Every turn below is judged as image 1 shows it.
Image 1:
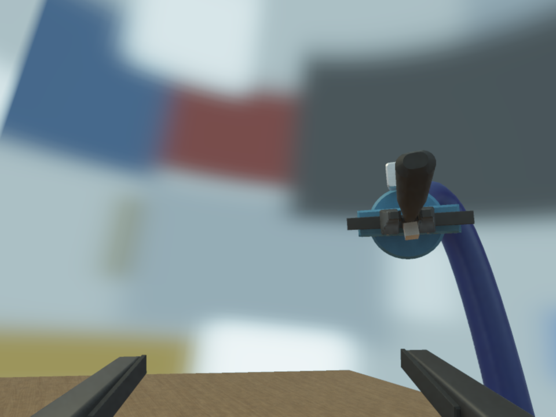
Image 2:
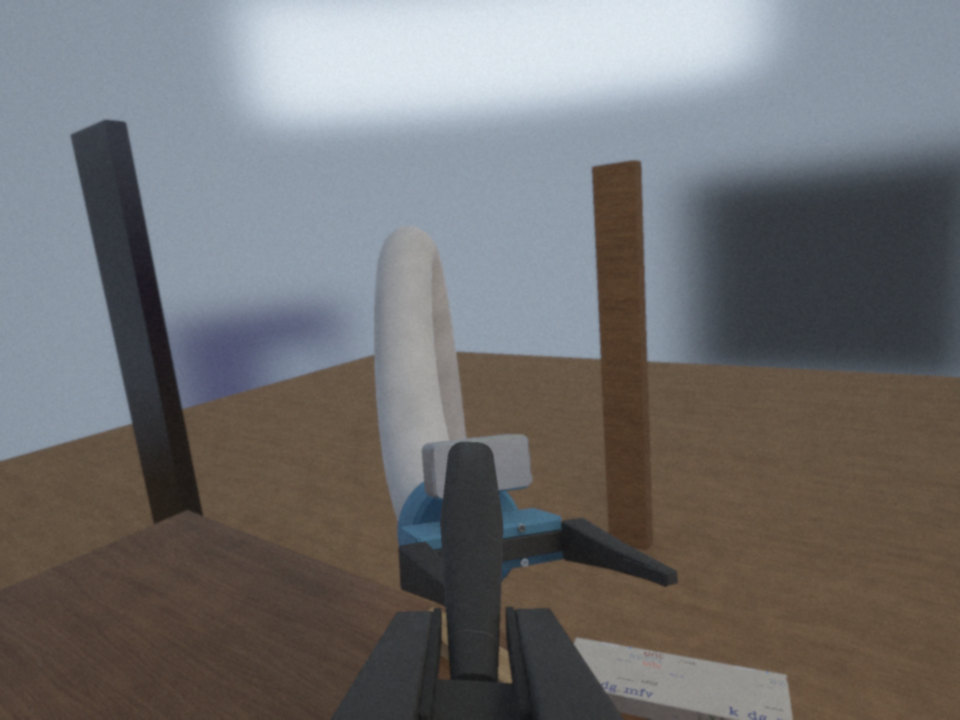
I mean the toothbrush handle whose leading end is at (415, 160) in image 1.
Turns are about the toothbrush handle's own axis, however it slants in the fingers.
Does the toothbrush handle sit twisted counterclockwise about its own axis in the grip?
yes
